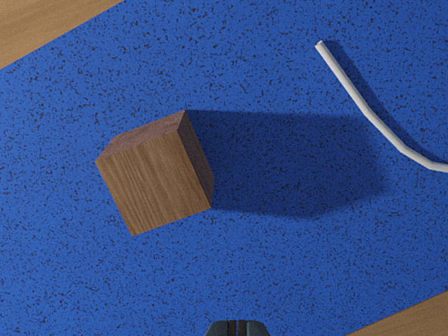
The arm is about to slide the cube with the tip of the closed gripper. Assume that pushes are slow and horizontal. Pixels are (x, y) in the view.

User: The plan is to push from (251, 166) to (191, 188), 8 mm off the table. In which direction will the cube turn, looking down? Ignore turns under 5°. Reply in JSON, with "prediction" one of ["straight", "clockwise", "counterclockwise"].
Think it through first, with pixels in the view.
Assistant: In the view, it goes mostly left.
The center of mass is at (159, 170). Projected to the push's height, it's at (163, 161).
The push's line passes below the center of mass.
Pushing left, below the center of mass, turns it clockwise.
Answer: {"prediction": "clockwise"}
